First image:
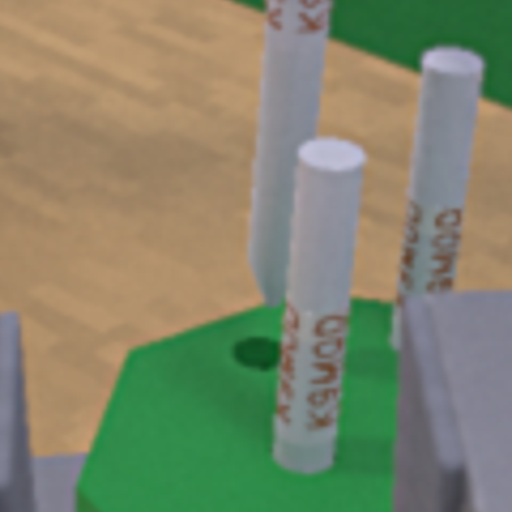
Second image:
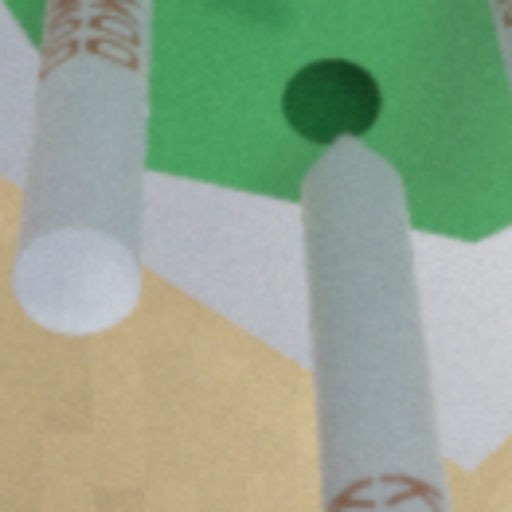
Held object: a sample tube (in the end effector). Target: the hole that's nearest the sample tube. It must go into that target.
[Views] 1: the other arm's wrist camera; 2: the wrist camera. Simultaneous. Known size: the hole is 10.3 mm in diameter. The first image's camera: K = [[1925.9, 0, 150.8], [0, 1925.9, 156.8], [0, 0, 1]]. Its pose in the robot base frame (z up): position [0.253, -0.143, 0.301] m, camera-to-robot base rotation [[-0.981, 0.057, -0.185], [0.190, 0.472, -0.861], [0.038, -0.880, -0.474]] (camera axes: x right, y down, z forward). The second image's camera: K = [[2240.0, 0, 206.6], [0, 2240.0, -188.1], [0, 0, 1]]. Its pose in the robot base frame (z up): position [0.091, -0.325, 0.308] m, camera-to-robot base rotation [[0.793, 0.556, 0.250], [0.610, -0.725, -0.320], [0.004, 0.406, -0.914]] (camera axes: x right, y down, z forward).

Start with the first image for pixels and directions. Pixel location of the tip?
(272, 304)
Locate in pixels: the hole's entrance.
(261, 353)
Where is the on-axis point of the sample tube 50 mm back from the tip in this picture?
(295, 37)
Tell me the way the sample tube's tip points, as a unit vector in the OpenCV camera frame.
[-0.04, 0.88, 0.48]
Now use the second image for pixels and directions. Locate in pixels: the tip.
(346, 145)
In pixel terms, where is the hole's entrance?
(331, 102)
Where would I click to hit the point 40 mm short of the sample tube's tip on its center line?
(376, 413)
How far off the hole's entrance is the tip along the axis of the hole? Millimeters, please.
11.5 mm
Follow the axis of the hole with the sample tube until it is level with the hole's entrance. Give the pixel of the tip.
(339, 84)
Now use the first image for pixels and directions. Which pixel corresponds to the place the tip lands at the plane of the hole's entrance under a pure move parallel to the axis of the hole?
(267, 359)
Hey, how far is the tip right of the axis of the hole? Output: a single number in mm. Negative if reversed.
+1.2
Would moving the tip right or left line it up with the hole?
left
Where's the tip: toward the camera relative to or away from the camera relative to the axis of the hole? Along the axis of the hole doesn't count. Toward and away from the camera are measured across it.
toward
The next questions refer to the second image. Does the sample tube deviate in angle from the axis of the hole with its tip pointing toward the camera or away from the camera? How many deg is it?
0°
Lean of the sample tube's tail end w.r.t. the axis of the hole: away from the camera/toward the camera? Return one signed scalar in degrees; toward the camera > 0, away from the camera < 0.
0
